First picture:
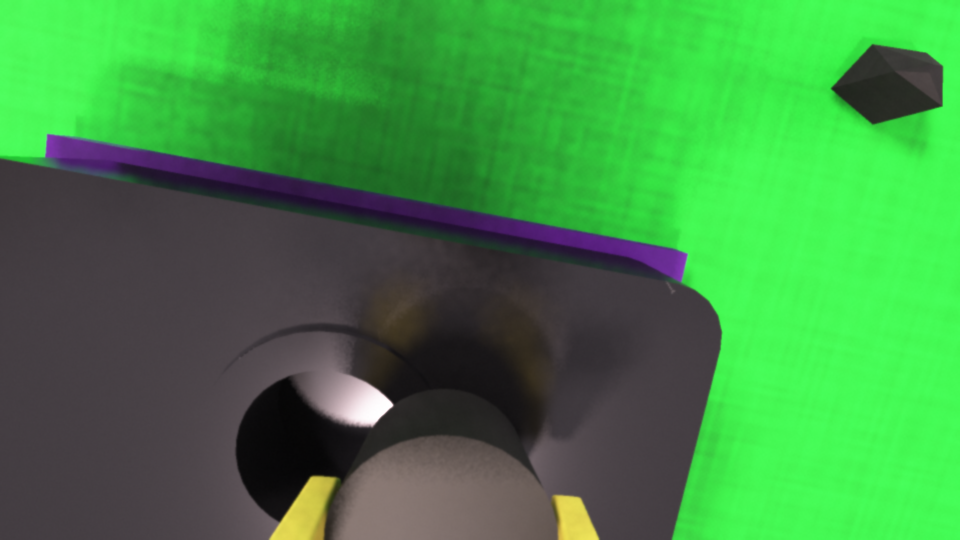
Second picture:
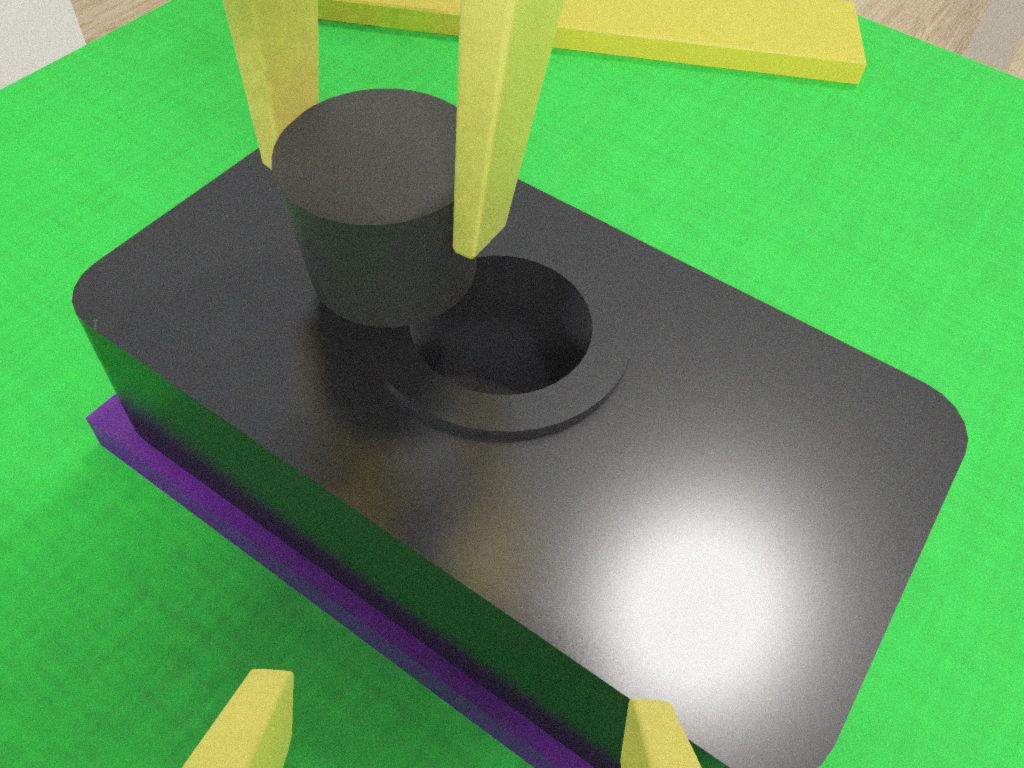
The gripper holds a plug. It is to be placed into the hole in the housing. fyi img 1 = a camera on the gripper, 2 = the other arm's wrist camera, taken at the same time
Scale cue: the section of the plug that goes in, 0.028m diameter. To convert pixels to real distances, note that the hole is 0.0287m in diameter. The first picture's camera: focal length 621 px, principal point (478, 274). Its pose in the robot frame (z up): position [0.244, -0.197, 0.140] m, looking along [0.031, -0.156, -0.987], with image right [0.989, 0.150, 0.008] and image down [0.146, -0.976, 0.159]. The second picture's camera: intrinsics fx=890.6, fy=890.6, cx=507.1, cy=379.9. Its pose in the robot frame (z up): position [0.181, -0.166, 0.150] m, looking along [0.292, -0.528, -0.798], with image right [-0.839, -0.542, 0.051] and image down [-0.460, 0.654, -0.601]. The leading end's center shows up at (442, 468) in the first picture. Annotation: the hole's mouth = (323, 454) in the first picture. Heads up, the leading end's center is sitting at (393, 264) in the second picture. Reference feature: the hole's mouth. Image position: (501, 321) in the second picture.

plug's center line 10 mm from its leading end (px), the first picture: (442, 498)
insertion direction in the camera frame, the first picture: [-0.01, -0.16, 0.99]
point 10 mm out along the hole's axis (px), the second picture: (504, 276)
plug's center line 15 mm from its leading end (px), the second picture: (384, 192)
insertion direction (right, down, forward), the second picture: [-0.05, 0.60, 0.80]
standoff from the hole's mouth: 2.1 mm
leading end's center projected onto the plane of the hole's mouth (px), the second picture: (394, 273)
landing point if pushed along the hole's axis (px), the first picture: (443, 461)

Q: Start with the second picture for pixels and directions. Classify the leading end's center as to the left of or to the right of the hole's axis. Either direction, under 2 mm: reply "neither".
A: left

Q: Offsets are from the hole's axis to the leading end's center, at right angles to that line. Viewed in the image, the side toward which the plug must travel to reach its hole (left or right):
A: Right

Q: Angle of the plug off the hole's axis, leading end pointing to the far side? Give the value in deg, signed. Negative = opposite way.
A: 0

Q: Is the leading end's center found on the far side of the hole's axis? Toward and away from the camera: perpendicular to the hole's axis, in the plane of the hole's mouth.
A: yes

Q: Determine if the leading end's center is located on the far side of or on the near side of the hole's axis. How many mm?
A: 10.1 mm to the far side
